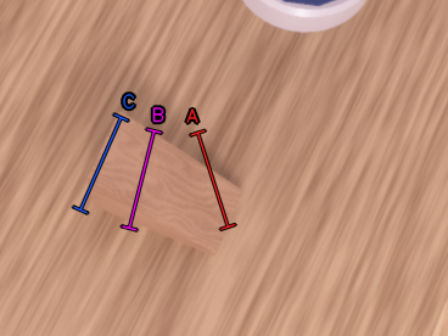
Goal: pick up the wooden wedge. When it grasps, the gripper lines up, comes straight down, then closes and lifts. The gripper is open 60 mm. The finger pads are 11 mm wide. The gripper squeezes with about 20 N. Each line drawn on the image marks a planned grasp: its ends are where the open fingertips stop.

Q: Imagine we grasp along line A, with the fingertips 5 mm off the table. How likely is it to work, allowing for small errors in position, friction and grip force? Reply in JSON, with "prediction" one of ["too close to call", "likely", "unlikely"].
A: {"prediction": "unlikely"}
